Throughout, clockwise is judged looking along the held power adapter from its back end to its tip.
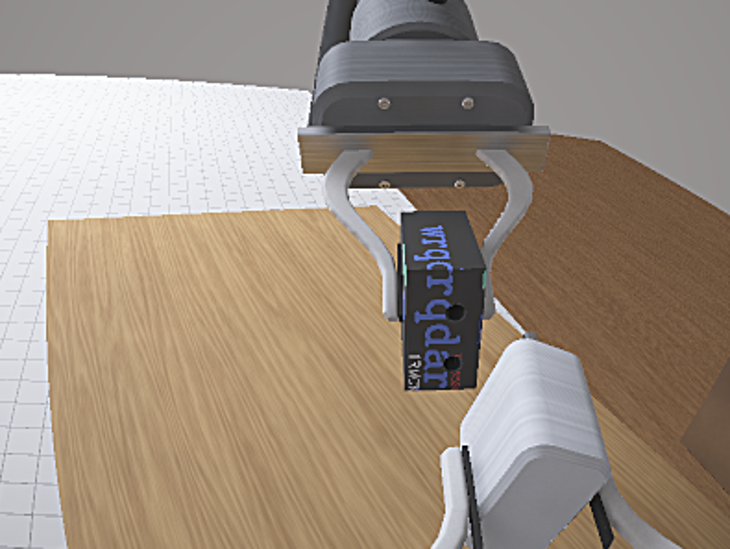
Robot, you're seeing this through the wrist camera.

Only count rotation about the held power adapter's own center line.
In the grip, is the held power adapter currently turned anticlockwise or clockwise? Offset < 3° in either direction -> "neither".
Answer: Clockwise

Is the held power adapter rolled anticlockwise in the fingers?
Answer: No
